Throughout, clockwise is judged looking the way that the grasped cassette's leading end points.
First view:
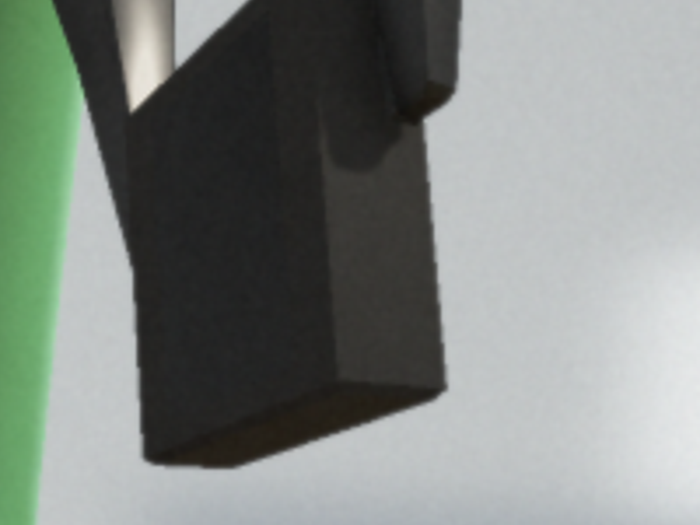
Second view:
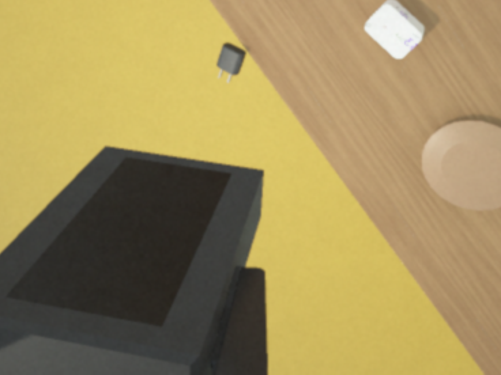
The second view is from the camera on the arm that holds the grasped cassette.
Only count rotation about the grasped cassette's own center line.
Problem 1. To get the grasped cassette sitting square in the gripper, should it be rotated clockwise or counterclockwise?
Counterclockwise

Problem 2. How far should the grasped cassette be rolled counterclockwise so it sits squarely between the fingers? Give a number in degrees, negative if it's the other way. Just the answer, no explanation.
5
